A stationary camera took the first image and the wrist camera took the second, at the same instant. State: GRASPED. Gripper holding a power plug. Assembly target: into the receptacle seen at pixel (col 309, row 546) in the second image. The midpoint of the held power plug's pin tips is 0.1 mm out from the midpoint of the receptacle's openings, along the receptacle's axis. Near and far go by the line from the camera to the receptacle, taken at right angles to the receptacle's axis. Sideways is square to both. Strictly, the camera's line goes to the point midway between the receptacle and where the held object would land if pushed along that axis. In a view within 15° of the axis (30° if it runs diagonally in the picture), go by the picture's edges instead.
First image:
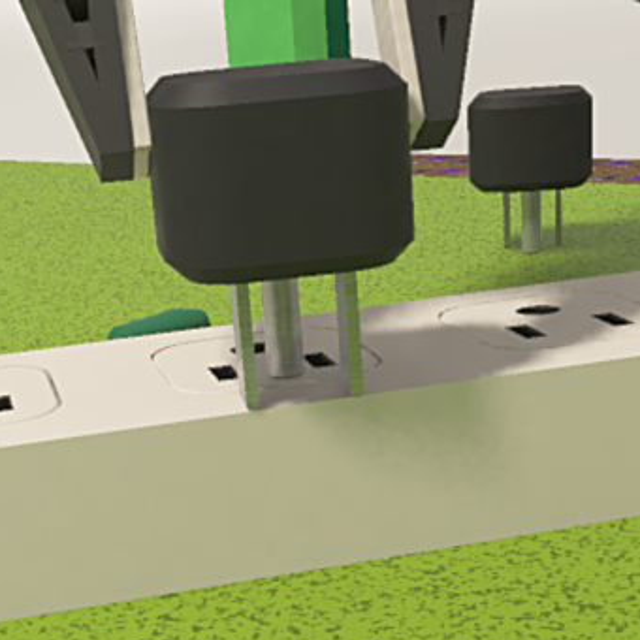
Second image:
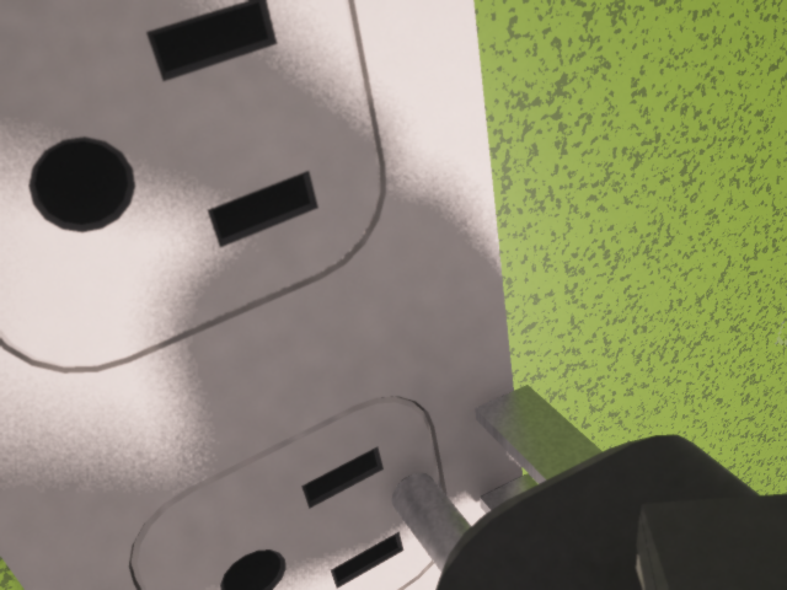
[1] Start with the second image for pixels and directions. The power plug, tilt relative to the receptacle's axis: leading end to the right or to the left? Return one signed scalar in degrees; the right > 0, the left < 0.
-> 0
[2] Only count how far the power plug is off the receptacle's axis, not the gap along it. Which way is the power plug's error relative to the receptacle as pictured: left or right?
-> Right
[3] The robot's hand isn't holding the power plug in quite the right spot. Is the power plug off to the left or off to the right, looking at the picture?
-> It's off to the right.
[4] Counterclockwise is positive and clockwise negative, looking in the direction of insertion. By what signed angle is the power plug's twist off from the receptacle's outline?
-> -5°
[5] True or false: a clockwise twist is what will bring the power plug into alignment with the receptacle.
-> False
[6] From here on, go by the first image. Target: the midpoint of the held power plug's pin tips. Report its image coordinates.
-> x=294, y=386
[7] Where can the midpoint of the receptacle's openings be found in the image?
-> x=262, y=357
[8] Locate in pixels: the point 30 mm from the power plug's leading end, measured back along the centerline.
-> x=275, y=139
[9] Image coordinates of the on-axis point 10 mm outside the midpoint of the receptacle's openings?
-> x=256, y=284
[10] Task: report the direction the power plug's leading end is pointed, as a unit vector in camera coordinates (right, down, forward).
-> [0.08, 0.94, 0.34]
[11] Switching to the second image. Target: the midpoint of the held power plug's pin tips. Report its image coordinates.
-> x=459, y=465
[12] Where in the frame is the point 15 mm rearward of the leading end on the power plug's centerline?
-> x=550, y=568
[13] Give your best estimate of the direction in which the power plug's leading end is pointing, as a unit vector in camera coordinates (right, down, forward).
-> [-0.47, -0.45, 0.76]
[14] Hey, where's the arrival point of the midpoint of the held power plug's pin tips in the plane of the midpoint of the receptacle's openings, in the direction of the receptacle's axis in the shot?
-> x=458, y=464
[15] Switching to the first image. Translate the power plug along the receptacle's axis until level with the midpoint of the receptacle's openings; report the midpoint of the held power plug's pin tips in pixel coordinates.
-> x=294, y=388
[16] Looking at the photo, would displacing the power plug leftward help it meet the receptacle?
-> Yes
